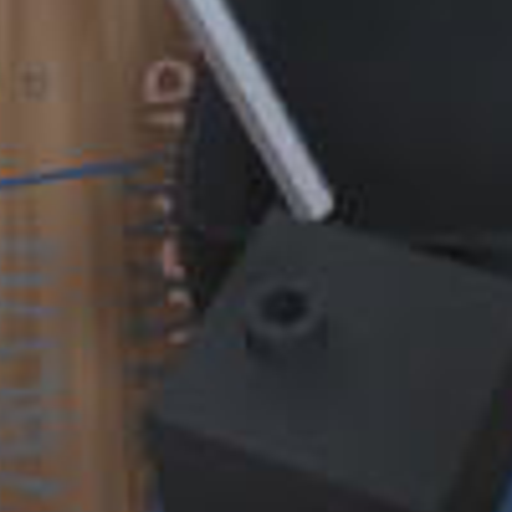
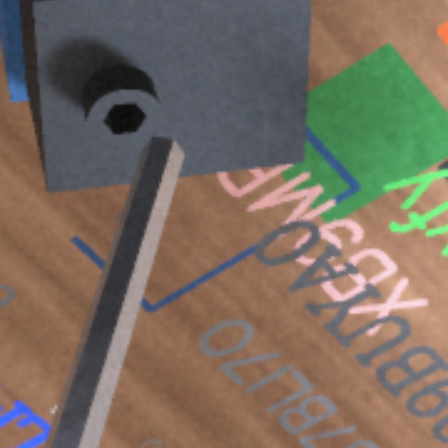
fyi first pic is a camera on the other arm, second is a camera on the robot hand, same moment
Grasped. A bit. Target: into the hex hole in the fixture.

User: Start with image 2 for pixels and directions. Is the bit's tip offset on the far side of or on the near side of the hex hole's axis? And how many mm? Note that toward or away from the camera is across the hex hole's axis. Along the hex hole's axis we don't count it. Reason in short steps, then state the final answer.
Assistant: Image 2: tip at (164, 149), hex hole at (124, 118)
Image 1: tip at (317, 209), hex hole at (284, 306)
Let g be the gap along the axis, d the offset away from image 2's camera, and s the offset to the right in image 2
s ≈ 3.8 mm
In image 2 it looks 4.9 mm out along the axis: 0.67 g + 0.74 d - 0.01 s = 4.9
In image 1 it looks 10.3 mm out along the axis: 0.64 g - 0.72 d - 0.28 s = 10.3
Solving: g = 12.5 mm, d = -4.7 mm
Answer: Near side, 4.7 mm
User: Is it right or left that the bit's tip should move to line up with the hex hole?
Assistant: Left
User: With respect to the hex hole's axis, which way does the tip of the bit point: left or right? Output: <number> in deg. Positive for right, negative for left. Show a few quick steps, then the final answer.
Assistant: Tip at (164, 149)
30 mm back along its center line: (107, 331)
If it were straight, that would be at (223, 339)
The difference has a component of 108.8 px left
At about 9.29 px/mm, that's 108.8 / 9.29 = 11.7 mm
Its tail end leans asin(11.7 / 30) = 23° that way, so its tip points right
Answer: +23
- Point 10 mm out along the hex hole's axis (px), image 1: (276, 249)
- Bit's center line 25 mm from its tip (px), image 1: (222, 41)
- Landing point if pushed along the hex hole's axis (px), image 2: (144, 85)
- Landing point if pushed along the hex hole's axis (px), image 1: (324, 280)
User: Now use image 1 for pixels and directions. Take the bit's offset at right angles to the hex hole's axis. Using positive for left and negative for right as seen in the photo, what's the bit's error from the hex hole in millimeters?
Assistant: -5.2 mm
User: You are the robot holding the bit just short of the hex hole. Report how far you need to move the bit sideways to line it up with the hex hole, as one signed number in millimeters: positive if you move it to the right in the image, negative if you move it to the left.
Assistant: -5.2 mm
